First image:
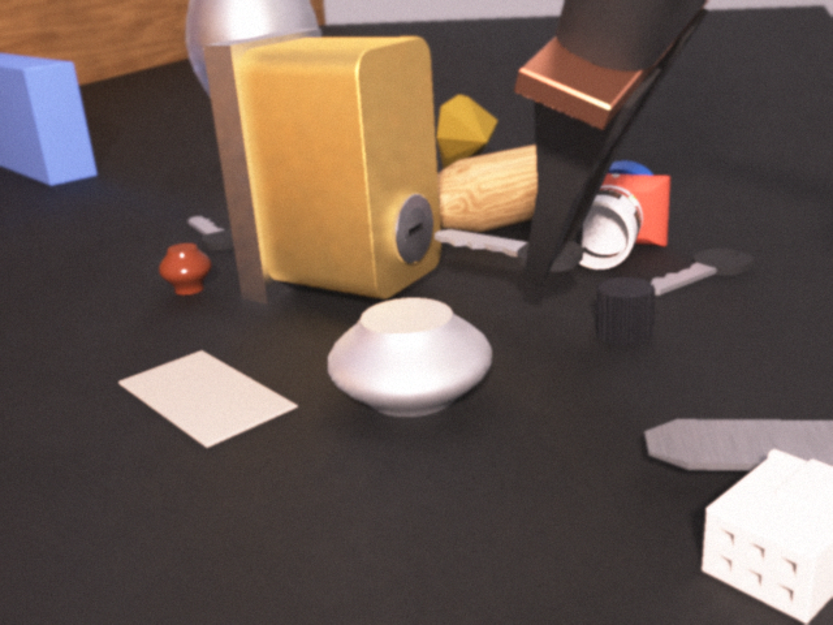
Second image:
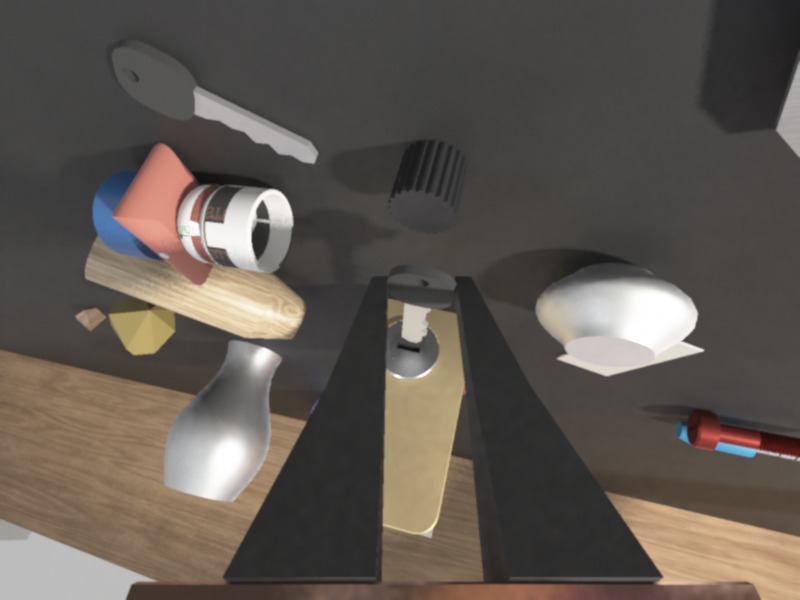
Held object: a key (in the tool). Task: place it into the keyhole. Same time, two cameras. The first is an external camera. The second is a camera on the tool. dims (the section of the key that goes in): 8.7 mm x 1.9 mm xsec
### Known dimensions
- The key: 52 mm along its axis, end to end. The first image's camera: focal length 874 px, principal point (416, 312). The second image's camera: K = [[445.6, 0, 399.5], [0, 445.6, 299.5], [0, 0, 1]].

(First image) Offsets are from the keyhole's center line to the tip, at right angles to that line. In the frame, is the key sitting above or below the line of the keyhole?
Below

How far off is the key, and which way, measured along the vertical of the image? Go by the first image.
1.1 mm toward the bottom

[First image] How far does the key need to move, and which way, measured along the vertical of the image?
1.1 mm toward the top

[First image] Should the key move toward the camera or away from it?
away

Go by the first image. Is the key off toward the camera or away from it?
toward

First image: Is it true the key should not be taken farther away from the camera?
No

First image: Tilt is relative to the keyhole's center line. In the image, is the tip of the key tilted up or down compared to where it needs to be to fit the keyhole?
up

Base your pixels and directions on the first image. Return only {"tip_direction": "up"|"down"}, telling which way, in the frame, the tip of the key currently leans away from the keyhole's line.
{"tip_direction": "up"}

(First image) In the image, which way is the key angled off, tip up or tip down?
Tip up

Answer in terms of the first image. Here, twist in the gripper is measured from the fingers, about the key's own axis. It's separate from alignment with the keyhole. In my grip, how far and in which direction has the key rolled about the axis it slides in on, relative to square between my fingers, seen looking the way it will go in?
12° clockwise

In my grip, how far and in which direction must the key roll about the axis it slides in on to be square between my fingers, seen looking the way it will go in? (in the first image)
12° counterclockwise
